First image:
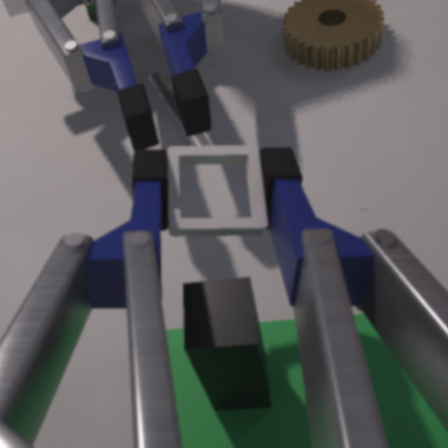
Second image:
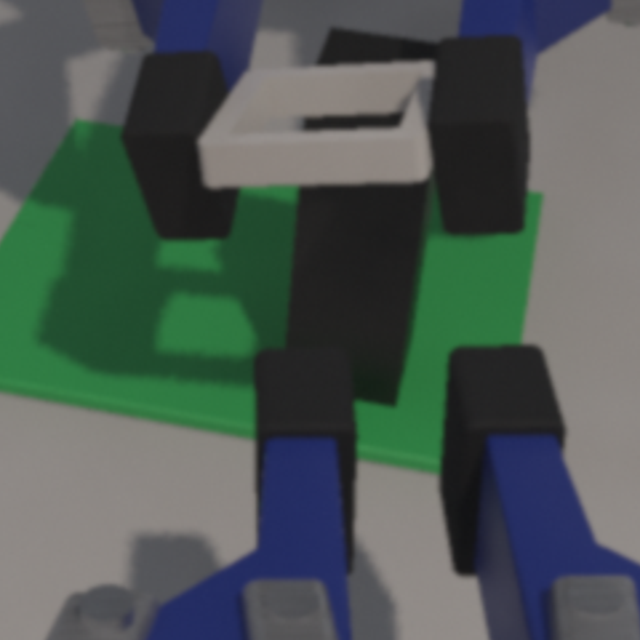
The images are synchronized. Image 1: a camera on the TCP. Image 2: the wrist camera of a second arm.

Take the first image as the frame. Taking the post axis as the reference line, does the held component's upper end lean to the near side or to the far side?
near side
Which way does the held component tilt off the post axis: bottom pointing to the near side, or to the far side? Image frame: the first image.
far side
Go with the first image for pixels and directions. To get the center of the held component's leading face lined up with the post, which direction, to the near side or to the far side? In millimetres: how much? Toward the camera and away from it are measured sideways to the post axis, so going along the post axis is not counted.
near side, 32.6 mm
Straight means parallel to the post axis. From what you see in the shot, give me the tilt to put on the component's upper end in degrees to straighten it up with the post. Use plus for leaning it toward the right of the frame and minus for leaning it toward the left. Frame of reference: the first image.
-10.2°
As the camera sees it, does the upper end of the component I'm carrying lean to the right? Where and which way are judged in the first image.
Yes
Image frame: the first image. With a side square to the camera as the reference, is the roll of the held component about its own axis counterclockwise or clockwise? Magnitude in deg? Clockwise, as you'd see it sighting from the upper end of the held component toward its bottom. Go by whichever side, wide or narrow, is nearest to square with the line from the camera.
counterclockwise, 11.4°
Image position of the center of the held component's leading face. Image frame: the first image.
[213, 194]
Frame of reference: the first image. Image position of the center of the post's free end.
[218, 311]
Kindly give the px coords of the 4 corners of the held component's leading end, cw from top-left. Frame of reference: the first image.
[167, 156], [255, 154], [265, 236], [168, 237]
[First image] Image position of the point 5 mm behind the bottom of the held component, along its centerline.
[215, 185]
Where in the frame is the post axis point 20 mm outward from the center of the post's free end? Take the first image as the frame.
[206, 275]
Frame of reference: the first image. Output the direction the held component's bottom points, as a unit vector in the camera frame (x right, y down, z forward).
[0.02, 0.52, 0.85]
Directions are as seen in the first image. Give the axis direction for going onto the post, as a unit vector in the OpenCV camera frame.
[0.22, 0.62, 0.75]
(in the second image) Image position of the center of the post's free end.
[383, 65]
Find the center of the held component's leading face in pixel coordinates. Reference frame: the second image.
[332, 143]
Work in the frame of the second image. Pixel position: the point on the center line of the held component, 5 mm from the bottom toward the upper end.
[328, 104]
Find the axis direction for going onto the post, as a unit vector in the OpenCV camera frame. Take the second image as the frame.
[-0.04, 0.77, 0.64]
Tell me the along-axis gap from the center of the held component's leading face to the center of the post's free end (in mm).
6.2 mm
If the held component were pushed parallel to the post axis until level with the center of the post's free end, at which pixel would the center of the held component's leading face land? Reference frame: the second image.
[328, 186]
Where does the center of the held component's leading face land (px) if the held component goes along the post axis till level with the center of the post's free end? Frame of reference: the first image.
[216, 206]
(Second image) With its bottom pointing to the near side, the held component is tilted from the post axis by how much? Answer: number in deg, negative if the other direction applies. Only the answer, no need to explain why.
9.6
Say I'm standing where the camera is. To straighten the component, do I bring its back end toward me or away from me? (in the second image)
Toward
